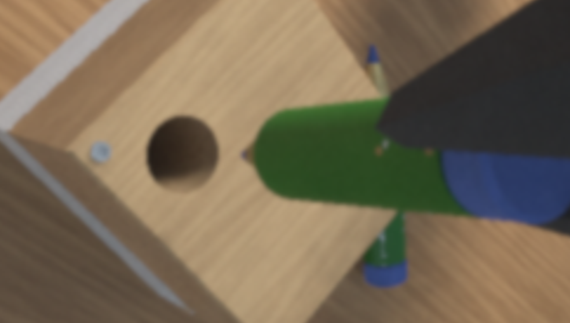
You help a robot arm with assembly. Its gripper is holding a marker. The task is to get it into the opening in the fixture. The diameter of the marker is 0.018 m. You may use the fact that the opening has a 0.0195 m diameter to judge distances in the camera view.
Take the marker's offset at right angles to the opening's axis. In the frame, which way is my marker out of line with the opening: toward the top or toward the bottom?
top

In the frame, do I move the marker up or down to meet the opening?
down

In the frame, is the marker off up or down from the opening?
up

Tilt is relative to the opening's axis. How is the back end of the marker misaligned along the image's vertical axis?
Tilted up

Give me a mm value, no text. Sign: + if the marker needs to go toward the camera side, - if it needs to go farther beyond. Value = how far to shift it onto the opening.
0.9

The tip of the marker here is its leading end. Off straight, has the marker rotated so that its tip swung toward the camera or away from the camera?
Away from the camera

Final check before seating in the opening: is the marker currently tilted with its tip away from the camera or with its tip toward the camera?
It is tilted with its tip 7.7° away from the camera.

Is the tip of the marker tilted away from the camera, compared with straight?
Yes
